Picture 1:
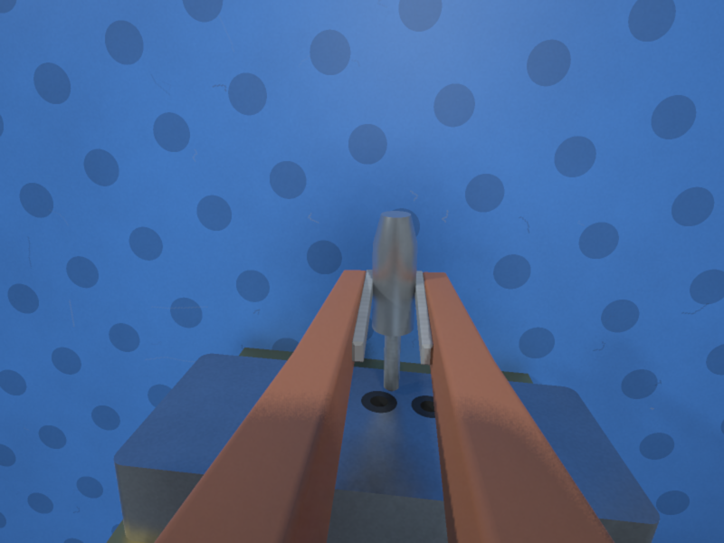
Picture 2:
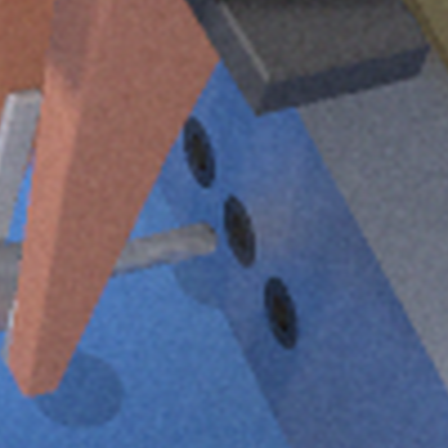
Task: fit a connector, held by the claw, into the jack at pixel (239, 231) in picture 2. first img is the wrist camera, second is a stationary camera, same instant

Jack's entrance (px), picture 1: (379, 401)
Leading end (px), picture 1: (391, 387)
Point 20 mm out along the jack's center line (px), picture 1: (385, 330)
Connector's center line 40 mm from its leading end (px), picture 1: (395, 239)
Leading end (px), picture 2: (212, 235)
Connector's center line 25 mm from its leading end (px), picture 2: (29, 281)
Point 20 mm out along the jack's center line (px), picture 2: (88, 264)
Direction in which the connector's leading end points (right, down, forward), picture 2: [0.95, -0.20, 0.25]
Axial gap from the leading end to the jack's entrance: 1.6 mm
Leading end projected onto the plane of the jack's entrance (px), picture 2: (224, 233)
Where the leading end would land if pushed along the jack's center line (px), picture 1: (390, 393)
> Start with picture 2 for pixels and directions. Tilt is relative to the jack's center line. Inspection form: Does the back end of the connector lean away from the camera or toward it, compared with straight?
The back end leans 3° toward the camera.
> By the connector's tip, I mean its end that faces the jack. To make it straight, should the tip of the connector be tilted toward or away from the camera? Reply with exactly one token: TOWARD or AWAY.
TOWARD
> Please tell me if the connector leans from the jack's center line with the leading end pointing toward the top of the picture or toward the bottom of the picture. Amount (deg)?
Up, 2 degrees
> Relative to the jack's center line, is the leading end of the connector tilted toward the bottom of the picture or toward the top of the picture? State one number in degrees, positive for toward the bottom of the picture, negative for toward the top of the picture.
-2
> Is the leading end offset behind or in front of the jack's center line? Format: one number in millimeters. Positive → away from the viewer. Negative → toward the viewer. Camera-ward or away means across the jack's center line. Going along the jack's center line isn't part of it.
+5.0
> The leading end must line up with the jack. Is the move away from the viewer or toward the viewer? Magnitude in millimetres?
Toward, 5.0 mm
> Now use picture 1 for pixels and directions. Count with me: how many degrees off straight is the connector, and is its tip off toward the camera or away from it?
2 degrees, away from the camera.
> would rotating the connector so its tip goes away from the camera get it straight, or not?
no
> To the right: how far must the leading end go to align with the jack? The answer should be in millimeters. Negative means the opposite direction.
-2.8
